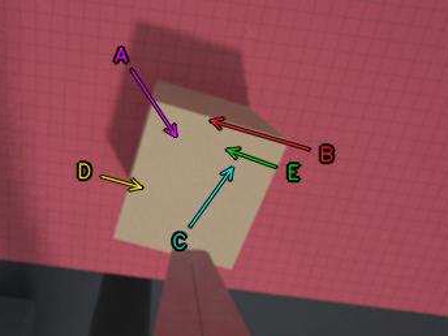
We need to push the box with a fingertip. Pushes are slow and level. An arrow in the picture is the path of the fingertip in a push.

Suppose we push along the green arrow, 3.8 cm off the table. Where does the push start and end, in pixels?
From [275, 167] to [227, 149]

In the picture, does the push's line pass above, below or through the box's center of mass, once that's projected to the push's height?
Above it

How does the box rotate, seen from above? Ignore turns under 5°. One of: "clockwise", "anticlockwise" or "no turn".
anticlockwise
